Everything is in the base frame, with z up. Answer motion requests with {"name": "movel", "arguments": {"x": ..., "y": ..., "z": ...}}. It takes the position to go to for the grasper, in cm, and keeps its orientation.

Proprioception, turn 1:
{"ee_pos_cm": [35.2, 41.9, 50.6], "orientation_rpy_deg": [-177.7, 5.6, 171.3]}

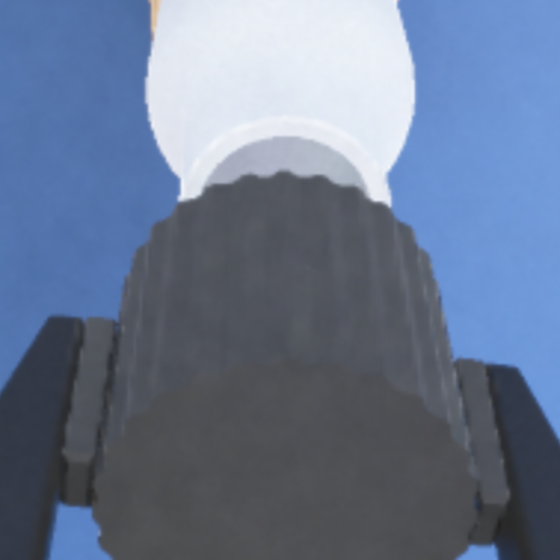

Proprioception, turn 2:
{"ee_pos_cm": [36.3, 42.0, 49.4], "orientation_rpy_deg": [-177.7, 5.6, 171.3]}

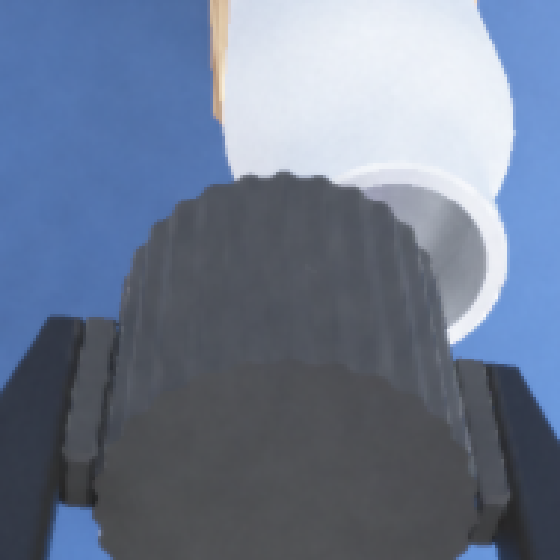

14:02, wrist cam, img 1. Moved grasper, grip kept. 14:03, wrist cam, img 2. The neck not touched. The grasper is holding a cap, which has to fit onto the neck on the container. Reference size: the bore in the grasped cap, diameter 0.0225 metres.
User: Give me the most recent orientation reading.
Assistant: [-177.7, 5.6, 171.3]
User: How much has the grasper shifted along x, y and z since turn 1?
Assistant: [1.1, 0.1, -1.2]
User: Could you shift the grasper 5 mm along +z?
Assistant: {"name": "movel", "arguments": {"x": 36.3, "y": 42.0, "z": 49.9}}
